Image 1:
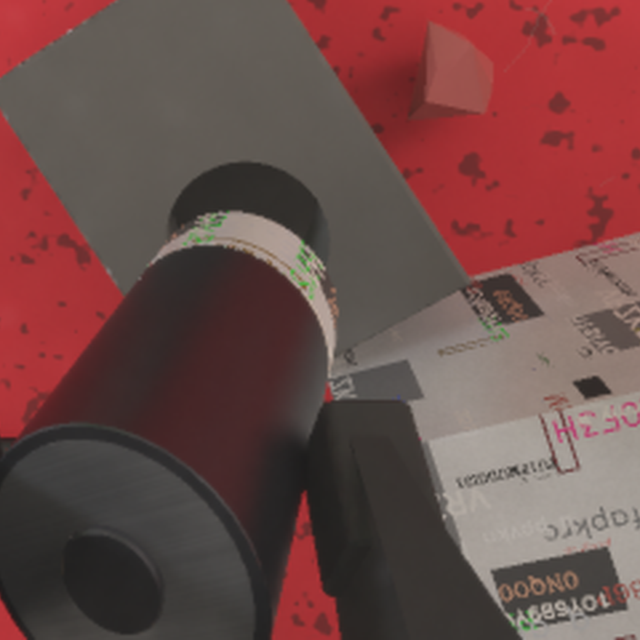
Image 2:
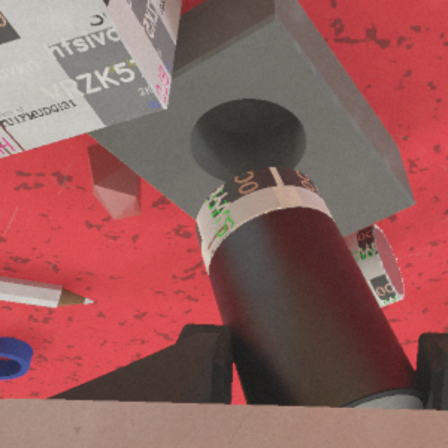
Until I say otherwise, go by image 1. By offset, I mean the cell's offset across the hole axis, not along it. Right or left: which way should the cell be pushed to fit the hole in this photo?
It should be pushed to the right.
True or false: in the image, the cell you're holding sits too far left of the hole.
True
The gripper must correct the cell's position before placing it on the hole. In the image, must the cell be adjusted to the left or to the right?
To the right
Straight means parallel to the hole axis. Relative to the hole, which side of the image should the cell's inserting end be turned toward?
Left
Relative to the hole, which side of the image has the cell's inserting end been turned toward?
Right
